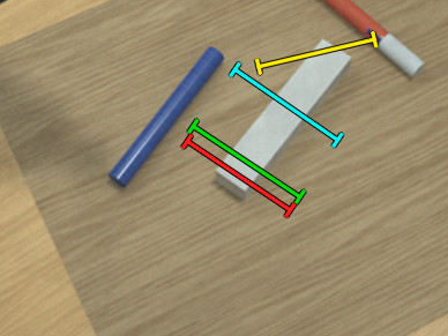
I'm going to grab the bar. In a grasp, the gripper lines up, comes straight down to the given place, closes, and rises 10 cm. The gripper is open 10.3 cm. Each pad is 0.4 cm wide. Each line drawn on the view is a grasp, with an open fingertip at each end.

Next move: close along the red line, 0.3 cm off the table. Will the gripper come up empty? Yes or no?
No
